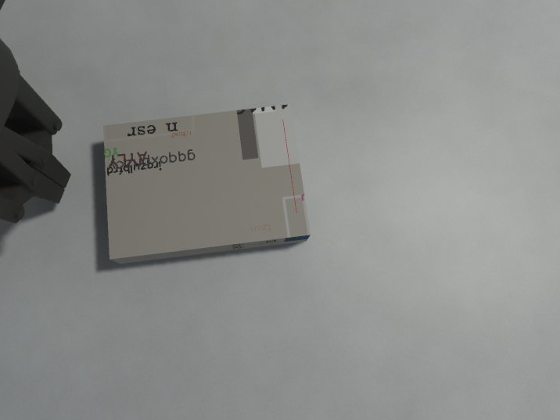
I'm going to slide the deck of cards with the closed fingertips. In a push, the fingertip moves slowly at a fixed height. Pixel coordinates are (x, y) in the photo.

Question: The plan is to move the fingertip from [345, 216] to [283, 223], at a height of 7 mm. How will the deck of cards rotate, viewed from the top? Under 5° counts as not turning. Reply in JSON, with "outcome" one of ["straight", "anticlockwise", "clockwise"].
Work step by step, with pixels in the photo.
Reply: In the photo, it goes mostly left.
The center of mass is at [205, 183].
The push's line passes below the center of mass.
Pushing left, below the center of mass, turns it clockwise.
Answer: {"outcome": "clockwise"}
